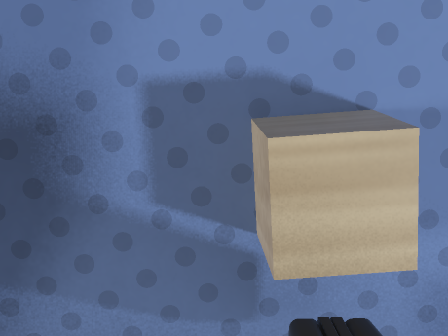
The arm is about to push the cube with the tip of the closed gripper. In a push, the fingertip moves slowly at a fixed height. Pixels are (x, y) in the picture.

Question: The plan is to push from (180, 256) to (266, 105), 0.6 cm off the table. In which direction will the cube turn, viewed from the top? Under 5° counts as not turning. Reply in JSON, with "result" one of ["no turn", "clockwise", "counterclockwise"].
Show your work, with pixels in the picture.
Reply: In the picture, it goes mostly up.
The center of mass is at (327, 187). Projected to the push's height, it's at (320, 180).
The push's line passes left of the center of mass.
Pushing up, left of the center of mass, turns it clockwise.
Answer: {"result": "clockwise"}
